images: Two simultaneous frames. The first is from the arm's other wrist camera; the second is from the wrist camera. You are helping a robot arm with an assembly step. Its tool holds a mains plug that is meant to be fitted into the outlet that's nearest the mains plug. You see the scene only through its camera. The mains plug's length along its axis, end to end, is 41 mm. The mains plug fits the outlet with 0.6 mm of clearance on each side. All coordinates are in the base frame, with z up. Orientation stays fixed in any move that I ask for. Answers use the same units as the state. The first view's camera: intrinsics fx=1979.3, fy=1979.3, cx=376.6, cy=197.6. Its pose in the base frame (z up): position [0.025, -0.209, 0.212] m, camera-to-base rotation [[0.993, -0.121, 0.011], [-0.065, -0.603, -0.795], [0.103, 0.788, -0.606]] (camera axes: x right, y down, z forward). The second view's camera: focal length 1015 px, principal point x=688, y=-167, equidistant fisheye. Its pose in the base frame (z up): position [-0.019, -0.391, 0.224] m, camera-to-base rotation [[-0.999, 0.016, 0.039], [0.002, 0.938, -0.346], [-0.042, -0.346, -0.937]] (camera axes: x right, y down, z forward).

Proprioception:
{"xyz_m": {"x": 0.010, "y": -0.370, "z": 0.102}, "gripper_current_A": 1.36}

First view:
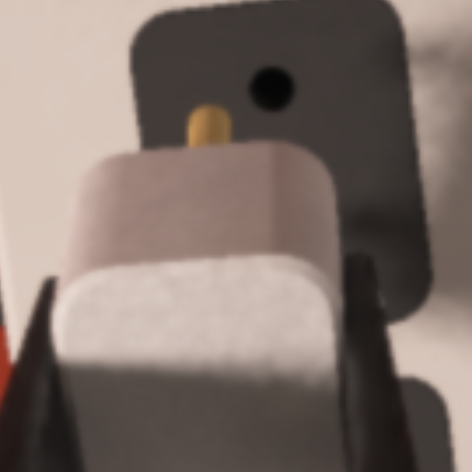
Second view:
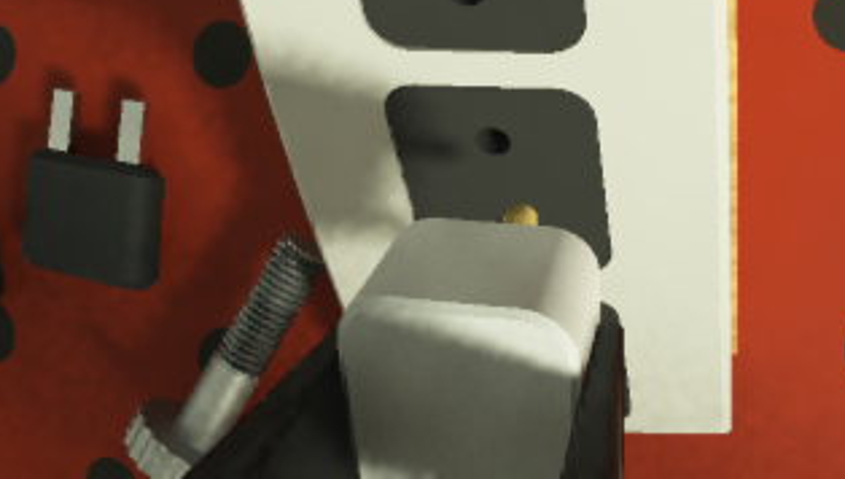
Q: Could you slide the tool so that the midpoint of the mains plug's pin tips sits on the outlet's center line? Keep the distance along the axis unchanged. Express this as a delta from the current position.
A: {"x": 0.006, "y": 0.000, "z": 0.000}
